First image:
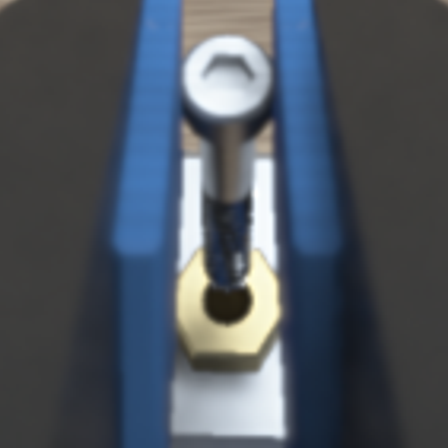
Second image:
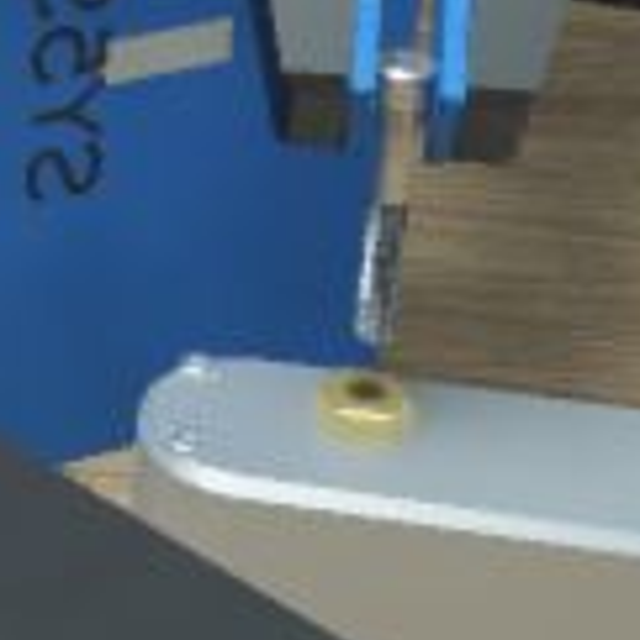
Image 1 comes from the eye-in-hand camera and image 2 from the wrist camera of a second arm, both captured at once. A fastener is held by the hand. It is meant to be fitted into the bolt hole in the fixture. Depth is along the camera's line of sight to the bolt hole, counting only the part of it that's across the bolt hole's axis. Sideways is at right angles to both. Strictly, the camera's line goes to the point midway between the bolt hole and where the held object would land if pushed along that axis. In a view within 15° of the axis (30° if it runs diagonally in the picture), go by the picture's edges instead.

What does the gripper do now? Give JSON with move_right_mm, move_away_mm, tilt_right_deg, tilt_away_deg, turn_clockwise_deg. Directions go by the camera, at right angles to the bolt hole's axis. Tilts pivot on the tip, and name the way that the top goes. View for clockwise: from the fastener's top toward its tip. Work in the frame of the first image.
{"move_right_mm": 0.0, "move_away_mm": -0.1, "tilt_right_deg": 0, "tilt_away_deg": 0, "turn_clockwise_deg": 0}
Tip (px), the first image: [227, 266]
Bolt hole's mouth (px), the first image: [227, 299]
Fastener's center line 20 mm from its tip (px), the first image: [227, 156]
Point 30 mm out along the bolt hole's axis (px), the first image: [227, 139]
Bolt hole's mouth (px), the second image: [365, 391]
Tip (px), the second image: [372, 334]
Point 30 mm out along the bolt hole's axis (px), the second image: [396, 143]
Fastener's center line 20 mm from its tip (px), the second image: [393, 168]
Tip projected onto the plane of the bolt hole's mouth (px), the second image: [366, 391]
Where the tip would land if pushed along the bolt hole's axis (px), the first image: [227, 299]
